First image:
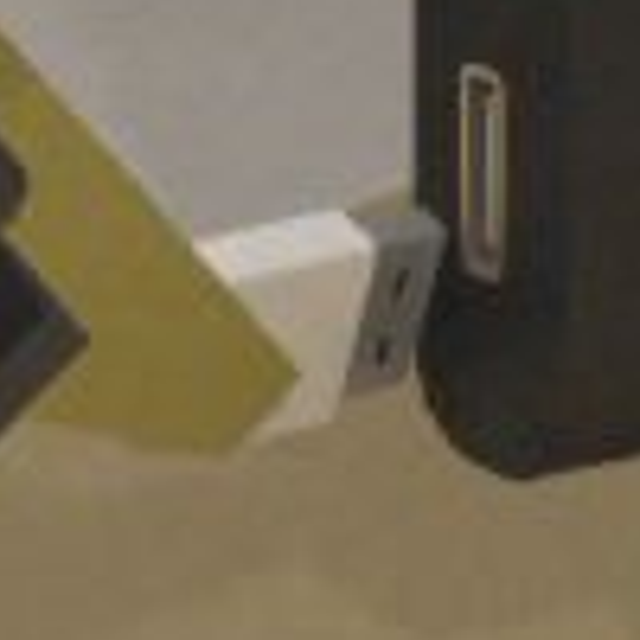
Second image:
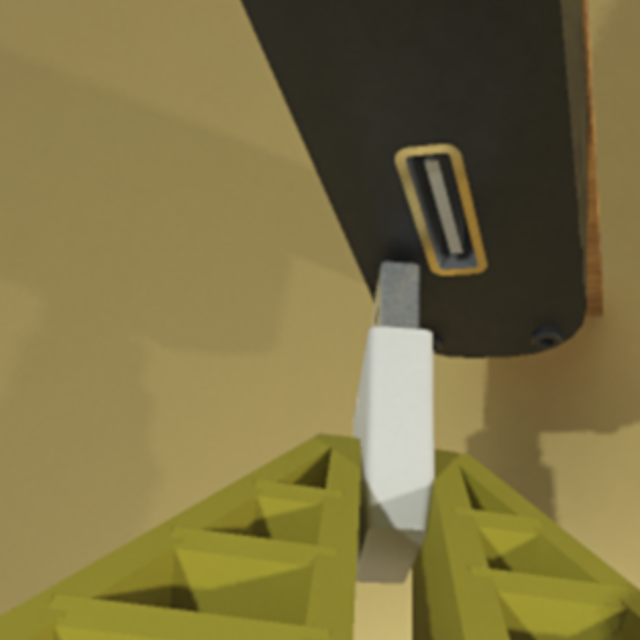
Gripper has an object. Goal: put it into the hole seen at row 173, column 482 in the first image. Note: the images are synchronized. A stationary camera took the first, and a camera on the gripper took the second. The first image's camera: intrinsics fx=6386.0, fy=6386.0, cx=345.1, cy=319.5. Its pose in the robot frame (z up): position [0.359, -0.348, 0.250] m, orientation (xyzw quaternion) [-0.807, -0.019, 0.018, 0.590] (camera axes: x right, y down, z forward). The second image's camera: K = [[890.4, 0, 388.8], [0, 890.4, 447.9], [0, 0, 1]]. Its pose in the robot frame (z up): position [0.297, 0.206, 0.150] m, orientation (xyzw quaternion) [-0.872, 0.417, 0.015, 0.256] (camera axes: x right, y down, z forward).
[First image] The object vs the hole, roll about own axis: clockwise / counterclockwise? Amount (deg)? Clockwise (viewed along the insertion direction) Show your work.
Across its tip, its midline runs from x=393, y=373 to x=435, y=217
Matched to the hole, that would run from x=414, y=387 to x=413, y=204
So it's rolled about 21° clockwise
So: 21° clockwise

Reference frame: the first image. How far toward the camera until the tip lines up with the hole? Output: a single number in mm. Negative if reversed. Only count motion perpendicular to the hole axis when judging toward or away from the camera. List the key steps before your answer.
The first image: tip at x=414, y=296, hole at x=482, y=173
The second image: tip at x=391, y=308, hole at x=444, y=216
Let g be the gap along the axis, d the offset away from the first image's camera, and s the offset downward in the first image
s ≈ 10.8 mm
In the first image it looks 9.1 mm out along the axis: 0.84 g + 0.54 d - 0.01 s = 9.1
In the second image it looks -5.8 mm across the axis (right is positive): -0.82 d + 0.57 s = -5.8
Solving: g = 1.6 mm, d = 14.6 mm
So: +14.6

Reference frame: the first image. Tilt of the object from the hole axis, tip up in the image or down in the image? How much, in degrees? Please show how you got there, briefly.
Tip at x=414, y=296
10 mm back along its center line: x=336, y=315
If it were straight, that would be at x=331, y=312
The difference has a component of 3.4 px down in the image
At about 9.96 px/mm, that's 3.4 / 9.96 = 0.3 mm
Its back end leans asin(0.3 / 10) = 2° that way, so its tip points up in the image
So: 2° up

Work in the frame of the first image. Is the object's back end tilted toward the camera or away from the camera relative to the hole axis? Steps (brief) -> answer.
If it were straight, the object would be seen about 58° from end-on
It's seen about 53° from end-on
Its back end leans 58 - 53 = 5° toward the camera, so its tip points away from the camera
So: Toward
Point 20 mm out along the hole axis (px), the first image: x=313, y=205
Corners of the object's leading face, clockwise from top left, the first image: x=421, y=205, x=448, y=230, x=406, y=386, x=380, y=360
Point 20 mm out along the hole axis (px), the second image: x=429, y=367
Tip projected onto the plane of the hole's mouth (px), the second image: x=392, y=297
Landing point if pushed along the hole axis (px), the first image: x=427, y=293
